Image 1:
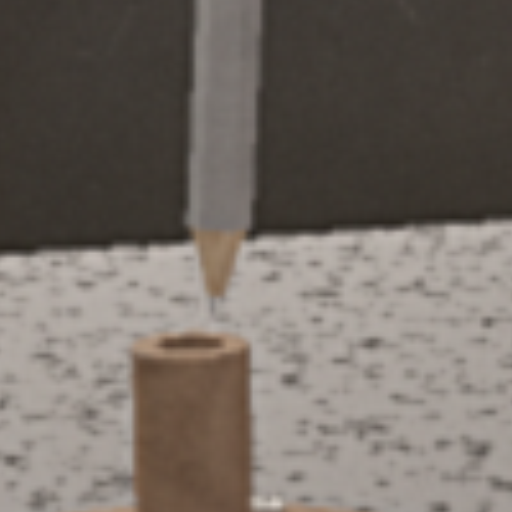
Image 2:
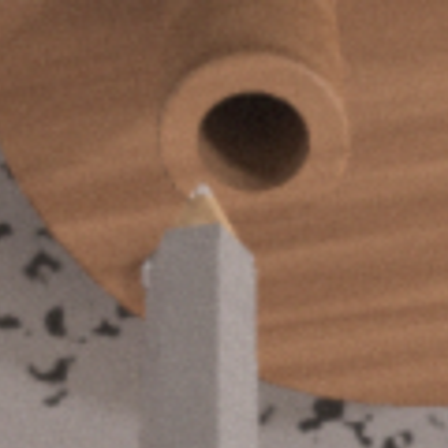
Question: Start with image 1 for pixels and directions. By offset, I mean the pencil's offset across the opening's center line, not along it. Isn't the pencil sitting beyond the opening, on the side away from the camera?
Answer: No
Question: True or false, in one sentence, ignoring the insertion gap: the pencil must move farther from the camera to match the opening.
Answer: True, it must move farther from the camera.
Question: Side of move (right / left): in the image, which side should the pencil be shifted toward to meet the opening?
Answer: Left
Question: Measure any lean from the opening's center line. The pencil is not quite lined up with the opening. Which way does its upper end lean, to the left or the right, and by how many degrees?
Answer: To the right, 3.6°
